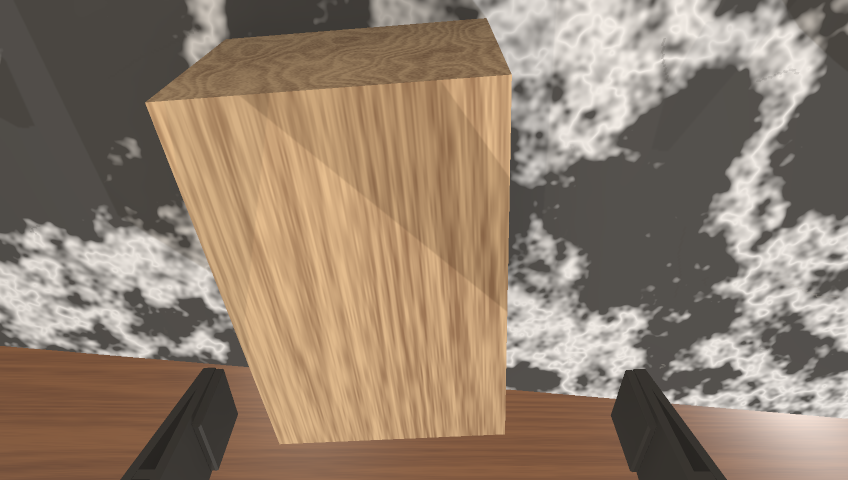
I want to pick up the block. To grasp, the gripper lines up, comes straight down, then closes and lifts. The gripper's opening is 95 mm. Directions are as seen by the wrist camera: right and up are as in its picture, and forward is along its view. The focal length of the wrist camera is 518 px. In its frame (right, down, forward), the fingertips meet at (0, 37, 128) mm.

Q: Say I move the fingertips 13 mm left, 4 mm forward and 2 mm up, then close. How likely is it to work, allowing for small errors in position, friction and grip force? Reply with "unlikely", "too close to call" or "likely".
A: too close to call

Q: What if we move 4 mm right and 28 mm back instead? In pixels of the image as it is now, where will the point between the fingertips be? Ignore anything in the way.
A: (443, 434)

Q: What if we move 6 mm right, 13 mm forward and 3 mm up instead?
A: (445, 366)

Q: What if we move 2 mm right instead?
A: (433, 391)
